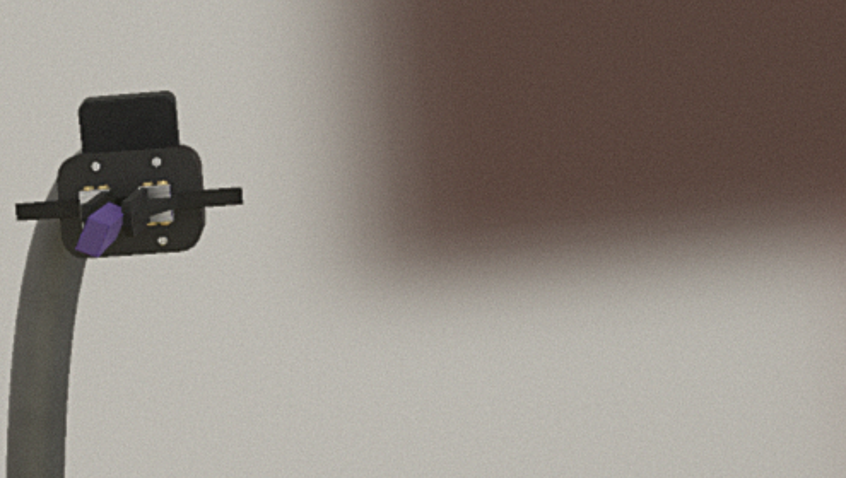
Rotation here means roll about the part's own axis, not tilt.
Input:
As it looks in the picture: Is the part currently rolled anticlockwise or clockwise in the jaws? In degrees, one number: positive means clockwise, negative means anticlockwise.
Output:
27
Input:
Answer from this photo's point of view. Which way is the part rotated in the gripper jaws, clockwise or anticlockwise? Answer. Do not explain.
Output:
Clockwise
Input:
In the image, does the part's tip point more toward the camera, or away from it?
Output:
Toward
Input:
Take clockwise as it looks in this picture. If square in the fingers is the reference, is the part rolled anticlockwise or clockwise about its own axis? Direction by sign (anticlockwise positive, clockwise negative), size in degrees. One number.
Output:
-27
